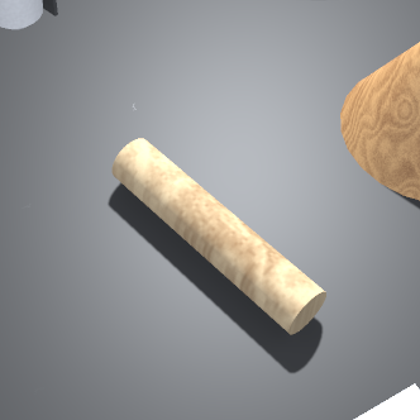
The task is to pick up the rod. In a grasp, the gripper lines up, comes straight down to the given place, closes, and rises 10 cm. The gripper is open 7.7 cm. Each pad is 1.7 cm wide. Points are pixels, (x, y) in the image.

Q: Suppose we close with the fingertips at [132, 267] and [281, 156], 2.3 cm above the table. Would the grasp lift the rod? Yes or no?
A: No
